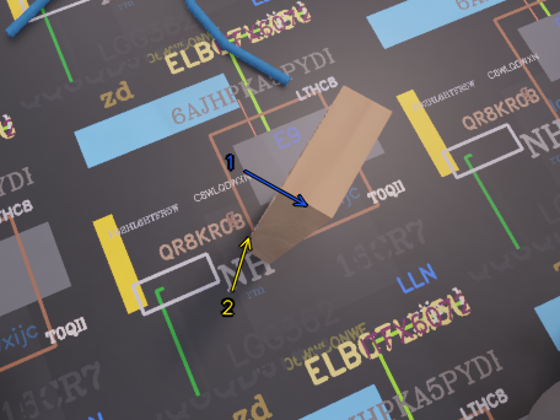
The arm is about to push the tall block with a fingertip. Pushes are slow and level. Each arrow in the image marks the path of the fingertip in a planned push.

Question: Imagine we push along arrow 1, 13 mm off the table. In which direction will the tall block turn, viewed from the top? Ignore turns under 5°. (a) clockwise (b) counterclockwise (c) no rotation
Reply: a
